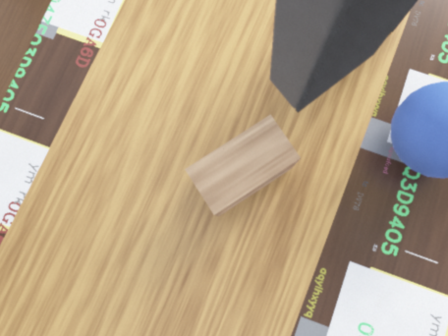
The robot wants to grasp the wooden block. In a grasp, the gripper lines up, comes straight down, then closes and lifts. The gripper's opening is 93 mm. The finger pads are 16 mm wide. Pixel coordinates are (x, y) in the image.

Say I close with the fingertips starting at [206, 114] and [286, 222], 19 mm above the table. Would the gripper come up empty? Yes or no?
No
